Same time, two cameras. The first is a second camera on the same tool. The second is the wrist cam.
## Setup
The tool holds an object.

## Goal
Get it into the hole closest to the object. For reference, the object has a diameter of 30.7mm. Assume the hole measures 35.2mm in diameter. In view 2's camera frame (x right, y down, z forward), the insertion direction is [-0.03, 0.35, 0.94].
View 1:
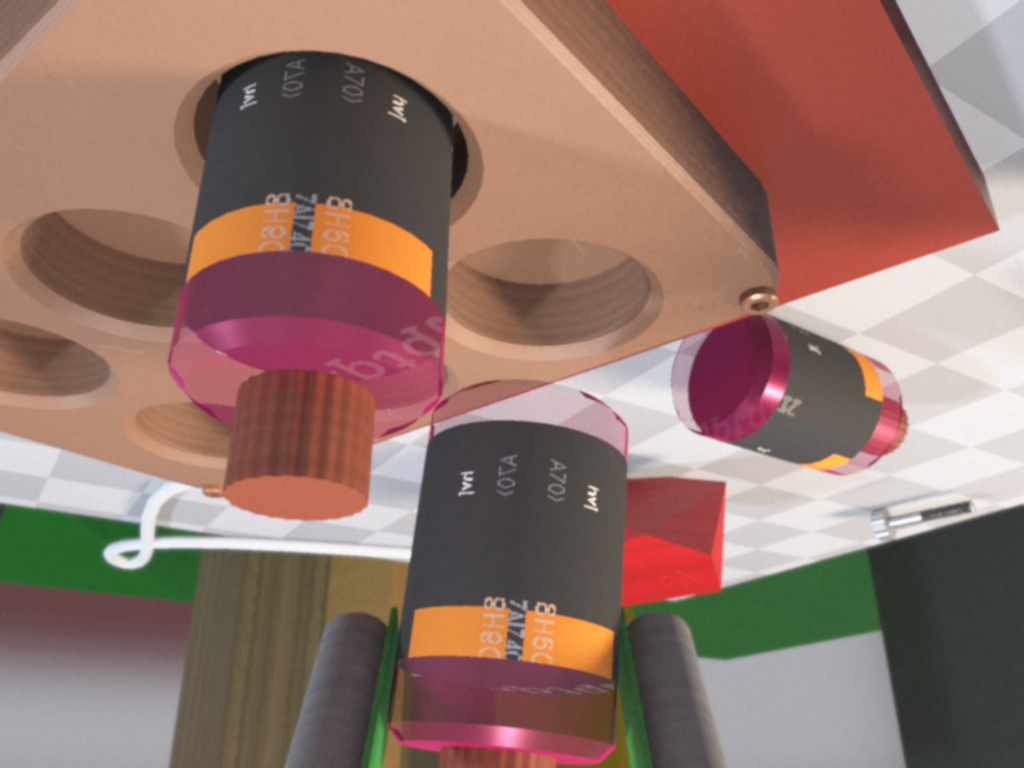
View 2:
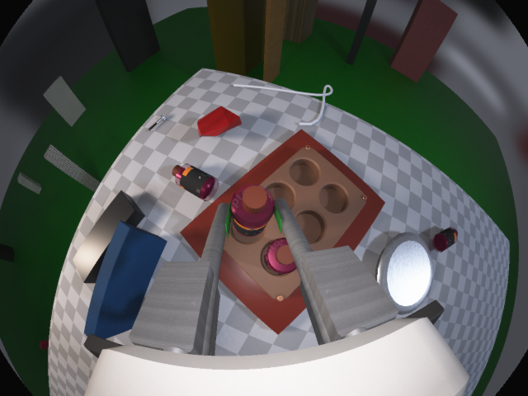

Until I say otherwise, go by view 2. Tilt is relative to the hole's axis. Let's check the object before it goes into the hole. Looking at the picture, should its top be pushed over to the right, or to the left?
Left
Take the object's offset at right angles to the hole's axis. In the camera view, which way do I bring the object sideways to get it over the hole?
To the left
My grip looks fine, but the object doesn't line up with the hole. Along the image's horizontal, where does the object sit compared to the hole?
To the right of it.
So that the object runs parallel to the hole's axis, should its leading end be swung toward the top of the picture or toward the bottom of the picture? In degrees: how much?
1 degree up
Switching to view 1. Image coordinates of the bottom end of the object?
(530, 417)
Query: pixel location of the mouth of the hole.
(545, 306)
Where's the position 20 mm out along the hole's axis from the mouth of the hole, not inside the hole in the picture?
(547, 416)
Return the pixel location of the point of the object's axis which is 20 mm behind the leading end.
(518, 541)
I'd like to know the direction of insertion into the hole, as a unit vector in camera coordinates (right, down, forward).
[-0.01, -0.90, 0.43]
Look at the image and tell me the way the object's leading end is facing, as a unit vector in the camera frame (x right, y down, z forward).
[0.09, -0.90, 0.43]
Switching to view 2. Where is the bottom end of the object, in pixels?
(249, 220)
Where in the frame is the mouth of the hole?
(247, 225)
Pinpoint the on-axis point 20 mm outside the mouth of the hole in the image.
(246, 221)
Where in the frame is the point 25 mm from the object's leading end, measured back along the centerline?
(251, 213)
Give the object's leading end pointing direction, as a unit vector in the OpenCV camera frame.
[-0.13, 0.36, 0.93]
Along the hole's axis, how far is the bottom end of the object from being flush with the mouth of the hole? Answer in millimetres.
20 mm
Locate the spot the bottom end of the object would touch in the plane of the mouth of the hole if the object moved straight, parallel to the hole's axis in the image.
(250, 225)
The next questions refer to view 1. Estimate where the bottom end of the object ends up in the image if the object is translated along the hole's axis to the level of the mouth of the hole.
(529, 306)
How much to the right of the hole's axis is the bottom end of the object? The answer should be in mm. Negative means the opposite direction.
-3
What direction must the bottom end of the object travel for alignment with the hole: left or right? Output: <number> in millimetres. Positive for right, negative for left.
+3
